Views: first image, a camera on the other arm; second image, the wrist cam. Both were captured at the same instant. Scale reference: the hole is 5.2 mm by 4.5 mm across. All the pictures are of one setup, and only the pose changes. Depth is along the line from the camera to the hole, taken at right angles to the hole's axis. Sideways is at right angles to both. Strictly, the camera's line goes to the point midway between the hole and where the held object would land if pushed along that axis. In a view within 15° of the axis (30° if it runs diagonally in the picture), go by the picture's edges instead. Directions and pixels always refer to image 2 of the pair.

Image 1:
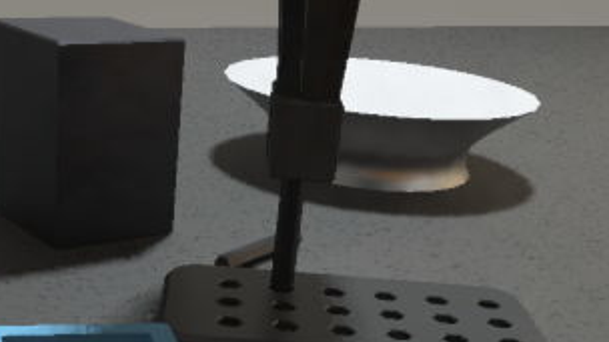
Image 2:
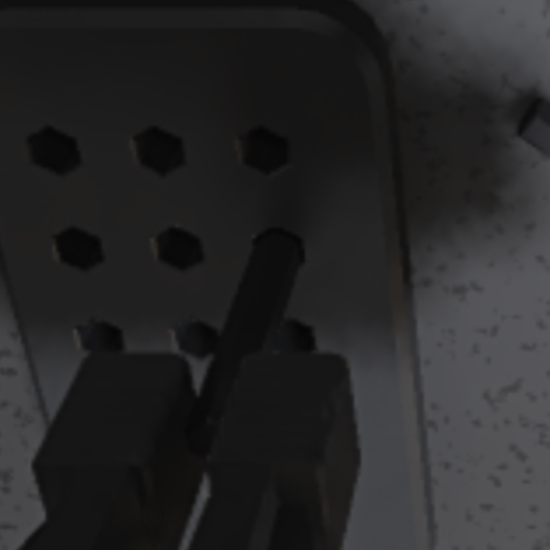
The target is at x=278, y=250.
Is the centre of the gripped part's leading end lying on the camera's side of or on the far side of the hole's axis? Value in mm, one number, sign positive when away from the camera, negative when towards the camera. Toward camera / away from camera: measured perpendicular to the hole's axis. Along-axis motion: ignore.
0.0
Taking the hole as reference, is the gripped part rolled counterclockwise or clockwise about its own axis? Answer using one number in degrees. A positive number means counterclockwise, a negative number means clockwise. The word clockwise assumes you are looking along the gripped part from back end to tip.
0
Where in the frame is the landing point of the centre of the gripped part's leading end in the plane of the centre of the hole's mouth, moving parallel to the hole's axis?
x=278, y=250

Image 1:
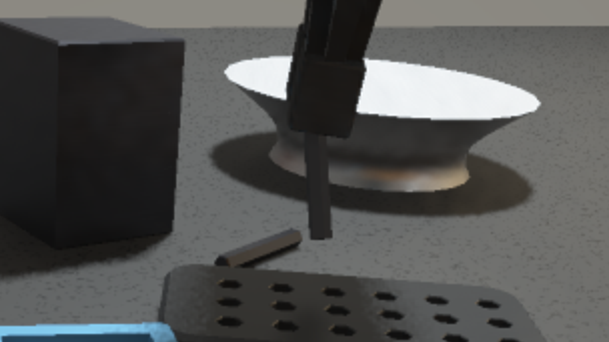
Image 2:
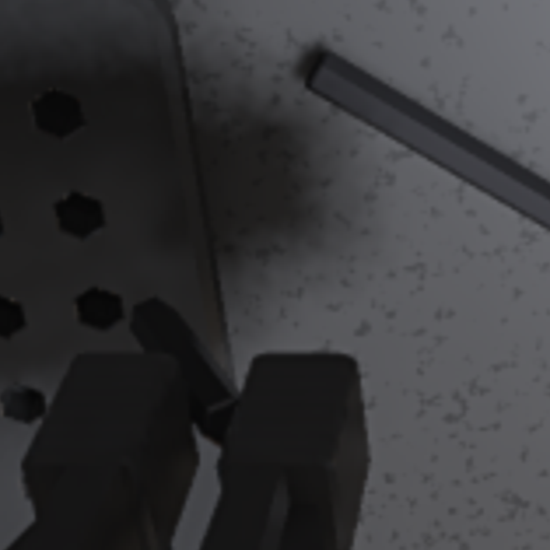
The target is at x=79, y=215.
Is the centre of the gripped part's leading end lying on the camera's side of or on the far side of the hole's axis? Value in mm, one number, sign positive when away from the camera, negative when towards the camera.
+4.6
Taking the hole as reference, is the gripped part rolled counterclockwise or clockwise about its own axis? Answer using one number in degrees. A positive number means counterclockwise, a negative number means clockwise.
-17
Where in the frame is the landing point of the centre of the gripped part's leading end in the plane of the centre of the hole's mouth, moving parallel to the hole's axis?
x=160, y=278
